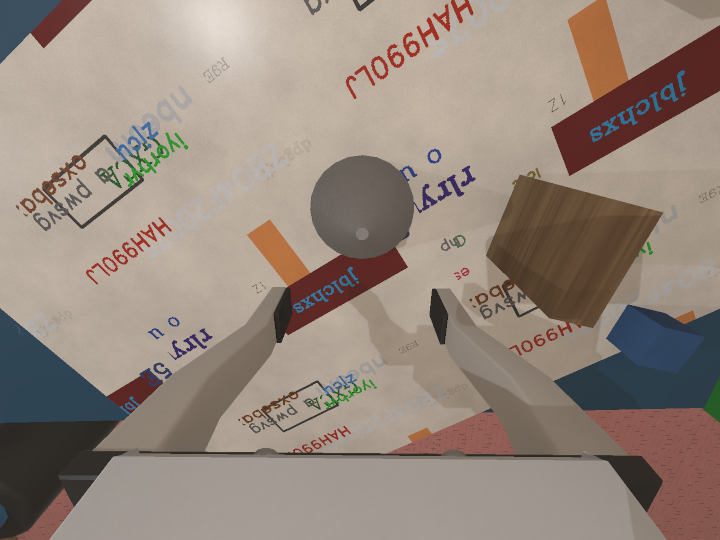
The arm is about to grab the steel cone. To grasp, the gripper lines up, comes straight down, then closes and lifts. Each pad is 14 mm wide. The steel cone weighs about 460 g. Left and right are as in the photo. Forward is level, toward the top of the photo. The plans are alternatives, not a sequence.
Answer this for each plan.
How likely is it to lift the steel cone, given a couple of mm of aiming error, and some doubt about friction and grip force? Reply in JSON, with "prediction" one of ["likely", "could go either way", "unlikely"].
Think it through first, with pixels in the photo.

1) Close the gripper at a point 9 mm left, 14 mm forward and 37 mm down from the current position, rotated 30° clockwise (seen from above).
Open fingertips: [291, 215] and [393, 272]
Their height above the table: 32 mm
Way in: clear.
The fingers overlap it by 9 mm from their tips.
They meet a corner or a slope.
That's too steep for friction to hold.
Answer: {"prediction": "unlikely"}

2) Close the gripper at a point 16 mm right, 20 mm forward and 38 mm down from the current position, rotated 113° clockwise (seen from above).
Open fingertips: [367, 282] and [419, 178]
Their height above the table: 31 mm
Way in: clear.
The fingers overlap it by 7 mm from their tips.
They meet a corner or a slope.
That's too steep for friction to hold.
Answer: {"prediction": "unlikely"}
